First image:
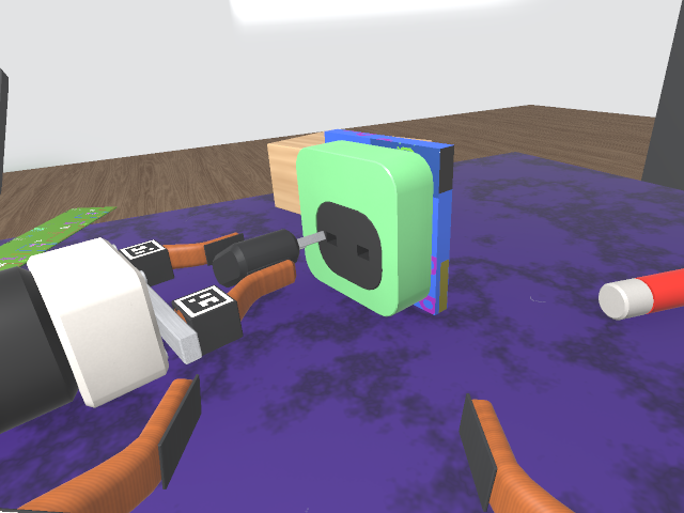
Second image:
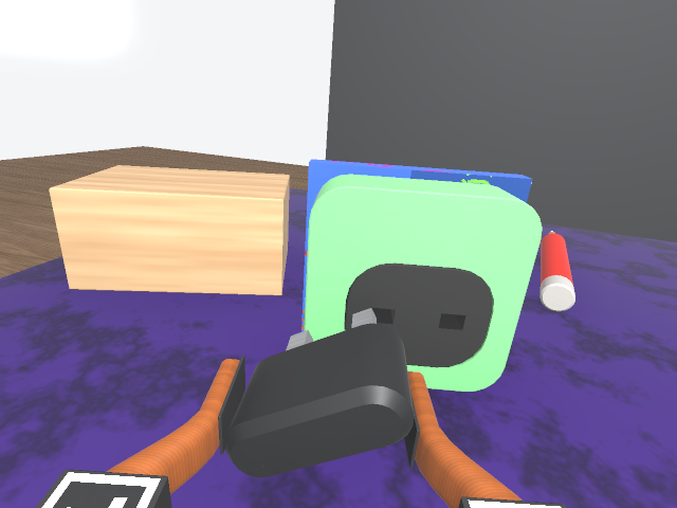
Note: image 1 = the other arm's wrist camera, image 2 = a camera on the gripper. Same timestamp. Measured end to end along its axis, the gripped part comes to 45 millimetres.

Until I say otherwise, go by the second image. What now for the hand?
Swing the gripped part's rear end 2° right, pivoting on its leading end. Turn it 28° clockwise, as seen from its rear end. Move the gripped part 26.8 mm right. Then guide it straight in.

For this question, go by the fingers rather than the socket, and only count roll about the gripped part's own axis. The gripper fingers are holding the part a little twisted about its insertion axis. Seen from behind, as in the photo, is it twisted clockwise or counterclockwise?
Counterclockwise
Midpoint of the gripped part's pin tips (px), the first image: (312,240)
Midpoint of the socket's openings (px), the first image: (346,245)
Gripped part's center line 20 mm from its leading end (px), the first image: (276,252)
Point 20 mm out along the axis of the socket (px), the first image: (309,259)
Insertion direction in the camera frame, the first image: [0.78, -0.31, 0.55]
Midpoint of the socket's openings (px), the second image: (417,318)
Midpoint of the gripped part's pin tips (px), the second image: (332,326)
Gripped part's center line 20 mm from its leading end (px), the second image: (326,366)
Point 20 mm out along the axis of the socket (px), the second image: (428,358)
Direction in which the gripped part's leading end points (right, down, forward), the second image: [0.10, -0.35, 0.93]
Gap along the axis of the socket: 0.7 mm
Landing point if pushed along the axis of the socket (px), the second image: (332,325)
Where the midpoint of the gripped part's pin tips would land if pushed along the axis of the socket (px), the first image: (313,240)

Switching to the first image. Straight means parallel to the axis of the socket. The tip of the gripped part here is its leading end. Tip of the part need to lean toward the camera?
No

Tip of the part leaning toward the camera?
Yes
